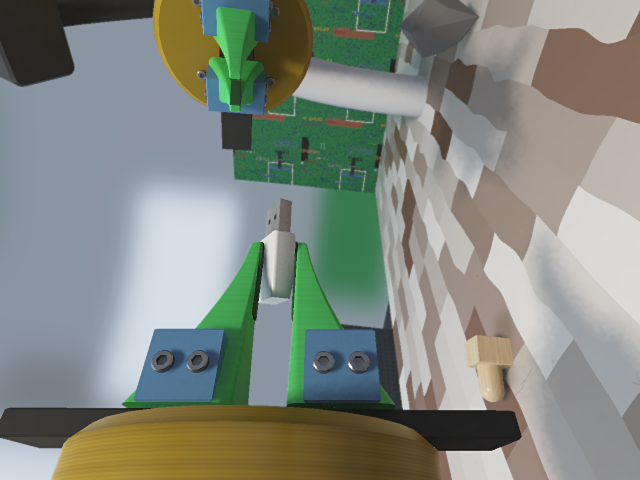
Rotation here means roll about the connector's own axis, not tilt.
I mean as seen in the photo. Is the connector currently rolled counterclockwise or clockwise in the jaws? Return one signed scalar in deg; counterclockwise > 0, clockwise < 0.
-29

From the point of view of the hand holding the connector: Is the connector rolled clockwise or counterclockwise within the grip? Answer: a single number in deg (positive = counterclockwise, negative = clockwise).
-29
